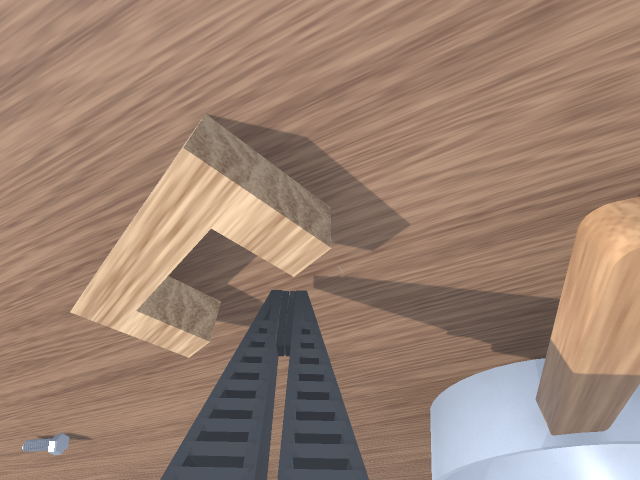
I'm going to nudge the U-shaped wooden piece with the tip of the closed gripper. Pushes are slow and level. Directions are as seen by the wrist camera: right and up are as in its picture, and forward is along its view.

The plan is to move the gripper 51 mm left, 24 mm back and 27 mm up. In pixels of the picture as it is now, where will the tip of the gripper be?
(111, 219)

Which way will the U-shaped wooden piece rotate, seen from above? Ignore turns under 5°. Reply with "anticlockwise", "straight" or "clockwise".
anticlockwise

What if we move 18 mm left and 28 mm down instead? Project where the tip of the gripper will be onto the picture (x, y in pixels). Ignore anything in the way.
(240, 373)

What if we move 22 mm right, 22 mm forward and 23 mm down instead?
(345, 340)
